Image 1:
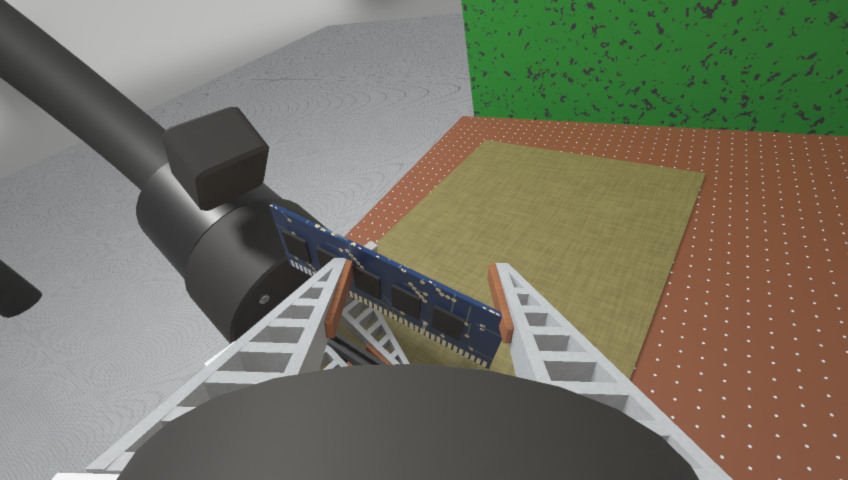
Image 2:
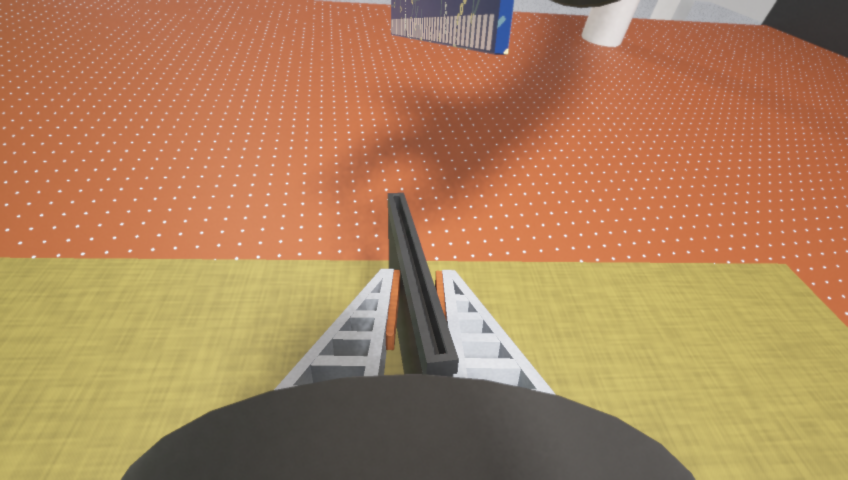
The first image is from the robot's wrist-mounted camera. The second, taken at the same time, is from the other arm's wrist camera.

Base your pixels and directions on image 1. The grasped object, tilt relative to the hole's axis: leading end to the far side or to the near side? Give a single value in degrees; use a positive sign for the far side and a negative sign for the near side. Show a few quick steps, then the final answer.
Leading end at [381, 310]
30 mm back along its center line: [378, 256]
If it were straight, that would be at [378, 256]
The difference has a component of 0.0 px to the near side
At about 2.76 px/mm, that's 0.0 / 2.76 = 0.0 mm
Its rear end leans asin(0.0 / 30) = 0° that way
Answer: 0

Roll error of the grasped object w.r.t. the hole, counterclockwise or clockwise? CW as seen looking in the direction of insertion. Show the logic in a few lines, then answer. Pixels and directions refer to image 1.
Across its leading end, its midline runs from [294, 265] to [484, 364]
Matched to the hole, that would run from [298, 261] to [481, 369]
So it's rolled about 3° counterclockwise
Answer: counterclockwise

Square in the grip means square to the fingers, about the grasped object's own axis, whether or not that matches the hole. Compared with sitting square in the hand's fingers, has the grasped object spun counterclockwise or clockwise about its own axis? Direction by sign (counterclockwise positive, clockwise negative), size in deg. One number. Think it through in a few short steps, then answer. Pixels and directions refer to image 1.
Across its leading end, its midline runs from [294, 265] to [484, 364]
Square in the fingers, that would run from [269, 305] to [492, 316]
So it's rolled about 27° clockwise
Answer: -27

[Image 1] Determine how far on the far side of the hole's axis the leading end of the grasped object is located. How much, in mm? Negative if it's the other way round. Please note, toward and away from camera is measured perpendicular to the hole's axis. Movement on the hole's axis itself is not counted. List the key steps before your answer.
Image 1: leading end at [381, 310], hole at [399, 380]
Image 2: leading end at [423, 40], hole at [411, 249]
Let g be the gap along the axis, d the offset away from image 1's camera, and s the offset to the right in image 1
s ≈ -6.2 mm
In image 1 it looks 22.3 mm out along the axis: 0.35 g + 0.93 d + 0.05 s = 22.3
In image 2 it looks 42.4 mm out along the axis: 0.86 g - 0.36 d + 0.37 s = 42.4
Solving: g = 53.7 mm, d = 4.1 mm
Answer: 4.1

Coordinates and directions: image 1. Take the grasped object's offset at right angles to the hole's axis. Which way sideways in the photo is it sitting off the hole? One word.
left
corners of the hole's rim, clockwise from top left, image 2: [393, 196], [399, 196], [445, 348], [434, 349]
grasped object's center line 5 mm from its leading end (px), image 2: [424, 12]
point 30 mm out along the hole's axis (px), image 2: [413, 146]
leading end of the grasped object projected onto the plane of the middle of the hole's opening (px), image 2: [417, 262]
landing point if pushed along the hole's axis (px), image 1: [385, 372]

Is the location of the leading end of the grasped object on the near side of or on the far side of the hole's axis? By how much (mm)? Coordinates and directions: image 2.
near side, 7.1 mm
